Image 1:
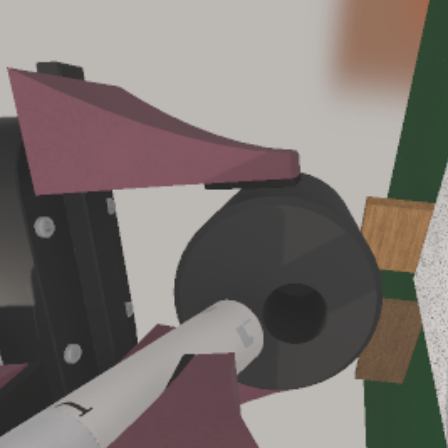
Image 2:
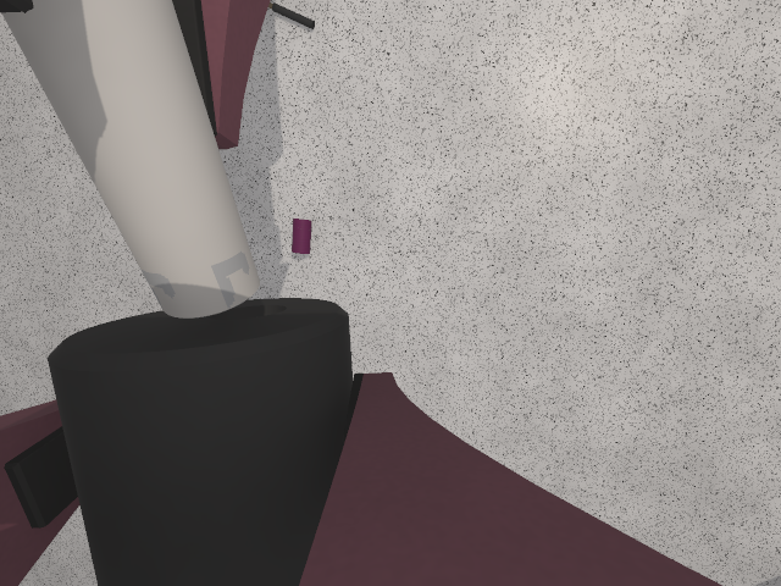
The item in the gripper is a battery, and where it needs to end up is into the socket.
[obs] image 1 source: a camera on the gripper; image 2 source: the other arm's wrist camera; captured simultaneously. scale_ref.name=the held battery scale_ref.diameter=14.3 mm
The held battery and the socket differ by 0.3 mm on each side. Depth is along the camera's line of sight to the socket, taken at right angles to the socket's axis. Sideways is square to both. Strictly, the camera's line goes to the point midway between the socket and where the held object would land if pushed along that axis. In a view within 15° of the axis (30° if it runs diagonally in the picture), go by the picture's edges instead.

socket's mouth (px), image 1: (295, 314)
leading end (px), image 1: (235, 330)
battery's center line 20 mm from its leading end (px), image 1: (170, 380)
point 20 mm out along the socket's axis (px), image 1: (293, 360)
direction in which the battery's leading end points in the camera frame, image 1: [0.39, -0.26, 0.89]
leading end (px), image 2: (214, 293)
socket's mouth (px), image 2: (248, 311)
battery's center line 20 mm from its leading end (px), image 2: (158, 158)
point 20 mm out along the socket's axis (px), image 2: (236, 210)
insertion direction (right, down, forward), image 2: [0.05, 0.99, 0.15]
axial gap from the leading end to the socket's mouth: 5 mm
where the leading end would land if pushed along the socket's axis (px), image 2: (218, 326)
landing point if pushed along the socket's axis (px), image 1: (238, 319)
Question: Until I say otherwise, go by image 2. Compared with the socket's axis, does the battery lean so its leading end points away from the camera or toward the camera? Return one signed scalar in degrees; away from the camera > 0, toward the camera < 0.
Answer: +21.7
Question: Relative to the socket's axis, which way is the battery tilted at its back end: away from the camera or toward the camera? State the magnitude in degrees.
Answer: toward, 21.7°
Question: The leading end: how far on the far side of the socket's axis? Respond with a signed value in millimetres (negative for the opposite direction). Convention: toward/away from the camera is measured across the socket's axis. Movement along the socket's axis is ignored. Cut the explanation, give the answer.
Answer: -12
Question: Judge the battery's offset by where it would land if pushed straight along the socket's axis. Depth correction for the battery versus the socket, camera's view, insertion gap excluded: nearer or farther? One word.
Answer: farther
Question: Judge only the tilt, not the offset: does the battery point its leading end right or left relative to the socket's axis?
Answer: right
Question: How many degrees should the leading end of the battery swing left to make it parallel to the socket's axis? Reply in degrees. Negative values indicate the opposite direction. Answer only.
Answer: +11.1
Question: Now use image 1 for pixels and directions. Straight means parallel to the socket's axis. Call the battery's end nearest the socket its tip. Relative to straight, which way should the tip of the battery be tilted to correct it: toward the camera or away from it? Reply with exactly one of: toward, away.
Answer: away
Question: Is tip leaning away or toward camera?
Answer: toward
